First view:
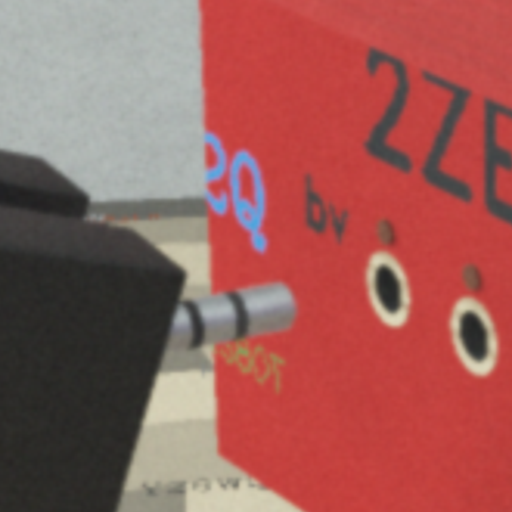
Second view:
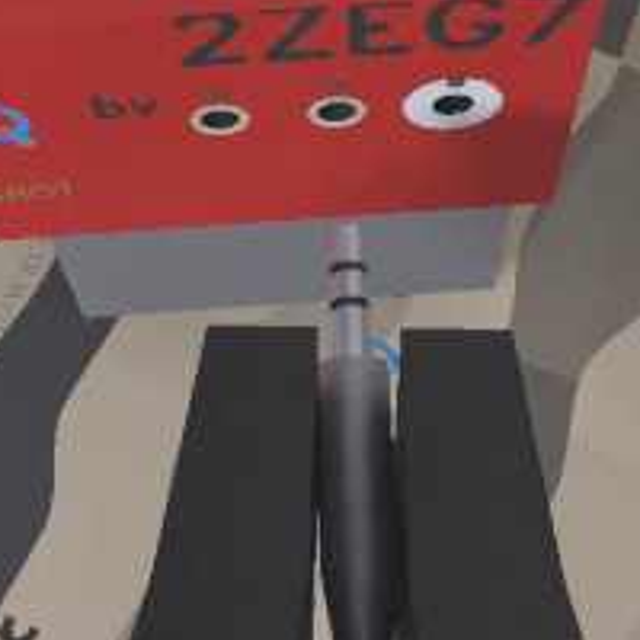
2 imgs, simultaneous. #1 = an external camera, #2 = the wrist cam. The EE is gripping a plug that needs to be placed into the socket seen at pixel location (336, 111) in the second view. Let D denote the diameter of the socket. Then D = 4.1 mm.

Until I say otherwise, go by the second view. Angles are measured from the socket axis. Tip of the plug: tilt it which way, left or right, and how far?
2° to the left

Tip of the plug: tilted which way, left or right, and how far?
2° to the right

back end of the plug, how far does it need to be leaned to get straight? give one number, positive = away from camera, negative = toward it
+2°

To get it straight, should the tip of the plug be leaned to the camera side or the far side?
Lean it 2° to the camera side.

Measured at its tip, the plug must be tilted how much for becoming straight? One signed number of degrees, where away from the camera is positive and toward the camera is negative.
-2°

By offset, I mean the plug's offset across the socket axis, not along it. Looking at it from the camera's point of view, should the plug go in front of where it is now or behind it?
behind

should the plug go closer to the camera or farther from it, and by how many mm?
farther from the camera, 6.2 mm

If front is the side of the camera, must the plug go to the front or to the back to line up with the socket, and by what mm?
To the back, 6.2 mm.
